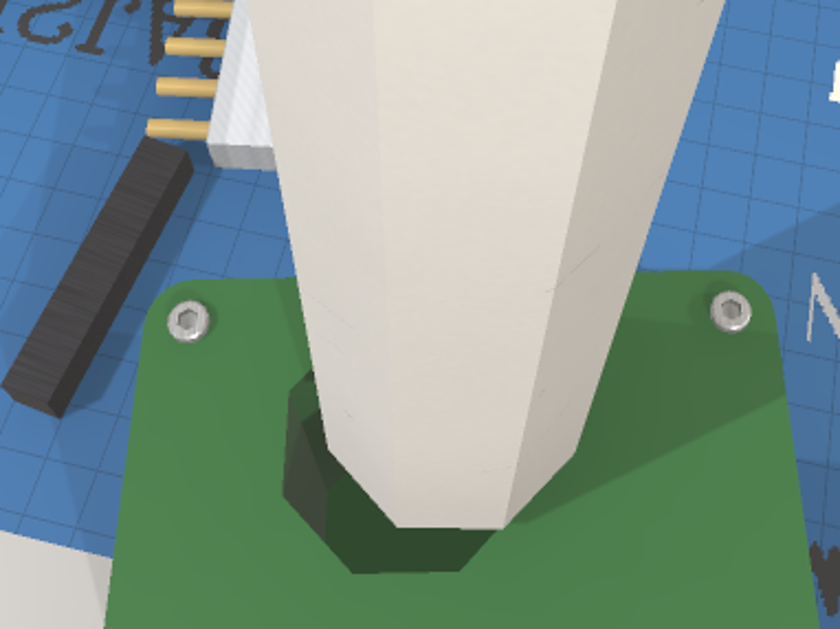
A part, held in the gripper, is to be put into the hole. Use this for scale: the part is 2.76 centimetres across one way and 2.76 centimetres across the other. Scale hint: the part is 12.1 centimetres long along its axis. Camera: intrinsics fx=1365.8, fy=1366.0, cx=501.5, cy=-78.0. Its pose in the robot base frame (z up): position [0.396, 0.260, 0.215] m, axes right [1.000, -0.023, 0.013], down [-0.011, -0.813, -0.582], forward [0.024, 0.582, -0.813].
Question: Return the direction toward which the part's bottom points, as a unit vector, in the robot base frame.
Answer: [-0.04, -0.01, -1.00]

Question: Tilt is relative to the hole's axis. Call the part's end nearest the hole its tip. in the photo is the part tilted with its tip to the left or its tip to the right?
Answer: left

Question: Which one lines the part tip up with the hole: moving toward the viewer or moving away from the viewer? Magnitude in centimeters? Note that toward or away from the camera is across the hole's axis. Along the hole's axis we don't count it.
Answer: Toward, 0.3 cm

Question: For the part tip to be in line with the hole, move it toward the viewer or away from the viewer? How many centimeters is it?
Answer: Toward, 0.3 cm

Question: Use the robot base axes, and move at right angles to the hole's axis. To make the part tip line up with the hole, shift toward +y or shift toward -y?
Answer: -y

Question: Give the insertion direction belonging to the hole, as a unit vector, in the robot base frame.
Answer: [0.00, 0.00, -1.00]

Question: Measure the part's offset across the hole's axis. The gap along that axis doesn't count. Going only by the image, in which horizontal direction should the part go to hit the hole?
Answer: Leftward

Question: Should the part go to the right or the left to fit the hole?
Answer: It should go to the left.

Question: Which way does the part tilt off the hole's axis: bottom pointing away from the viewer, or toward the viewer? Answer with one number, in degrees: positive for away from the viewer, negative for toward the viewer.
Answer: -1

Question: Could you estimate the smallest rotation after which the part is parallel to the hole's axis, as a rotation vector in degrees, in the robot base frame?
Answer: [1, -2, 0]
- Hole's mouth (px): [408, 439]
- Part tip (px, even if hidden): [453, 400]
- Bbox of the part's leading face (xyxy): [335, 289, 568, 524]
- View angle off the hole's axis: 15°
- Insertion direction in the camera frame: [-0.01, 0.58, 0.81]
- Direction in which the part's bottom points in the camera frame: [-0.05, 0.59, 0.80]
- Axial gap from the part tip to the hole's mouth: 0.3 cm
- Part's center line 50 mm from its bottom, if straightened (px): [443, 225]
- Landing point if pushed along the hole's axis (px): [453, 407]
